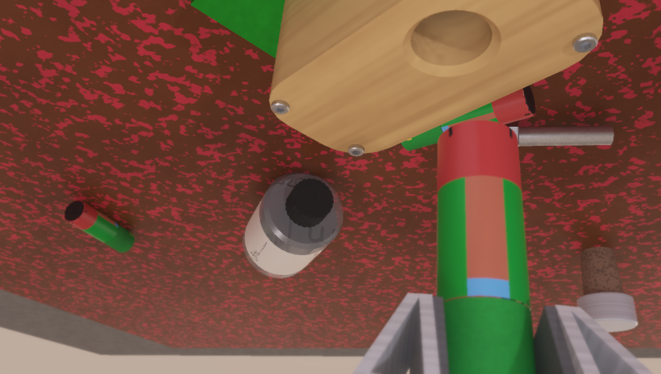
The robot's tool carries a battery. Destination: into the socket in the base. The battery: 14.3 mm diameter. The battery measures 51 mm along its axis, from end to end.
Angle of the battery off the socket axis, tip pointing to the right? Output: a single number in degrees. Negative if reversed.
+1
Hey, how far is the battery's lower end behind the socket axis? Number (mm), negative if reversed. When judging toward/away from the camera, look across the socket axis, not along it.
+2.4
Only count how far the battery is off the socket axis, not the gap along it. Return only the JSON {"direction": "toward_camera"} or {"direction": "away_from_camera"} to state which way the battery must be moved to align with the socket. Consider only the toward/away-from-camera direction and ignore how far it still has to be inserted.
{"direction": "toward_camera"}
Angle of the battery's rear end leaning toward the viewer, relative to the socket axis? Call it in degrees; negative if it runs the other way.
+2
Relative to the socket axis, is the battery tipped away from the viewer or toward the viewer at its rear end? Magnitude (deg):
Toward, 2°
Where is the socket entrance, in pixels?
(450, 46)
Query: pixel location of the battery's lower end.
(476, 141)
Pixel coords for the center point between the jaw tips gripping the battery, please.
(484, 336)
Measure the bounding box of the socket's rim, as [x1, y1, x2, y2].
[410, 16, 492, 71]
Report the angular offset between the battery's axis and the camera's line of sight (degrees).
56°
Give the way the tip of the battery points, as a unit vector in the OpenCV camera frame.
[0.10, -0.87, 0.49]
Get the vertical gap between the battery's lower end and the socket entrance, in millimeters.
21.4 mm
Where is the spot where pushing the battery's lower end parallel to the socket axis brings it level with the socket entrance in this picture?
(471, 51)
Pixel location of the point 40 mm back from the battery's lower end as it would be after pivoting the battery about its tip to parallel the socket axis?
(489, 366)
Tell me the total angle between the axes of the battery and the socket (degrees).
2°
